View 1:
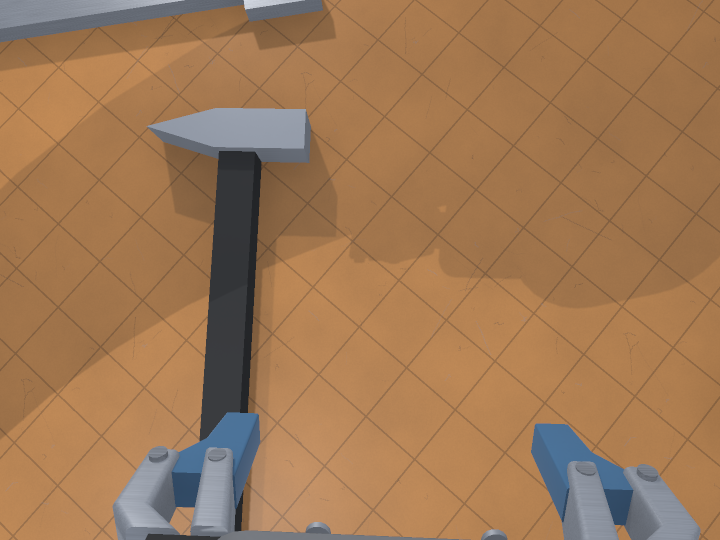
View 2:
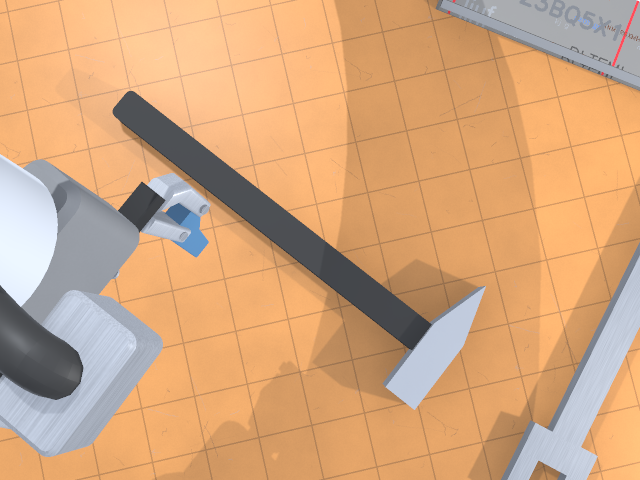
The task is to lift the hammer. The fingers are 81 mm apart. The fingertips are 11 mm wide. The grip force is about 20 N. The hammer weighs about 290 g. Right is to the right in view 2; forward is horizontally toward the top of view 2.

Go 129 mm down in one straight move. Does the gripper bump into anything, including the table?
Yes
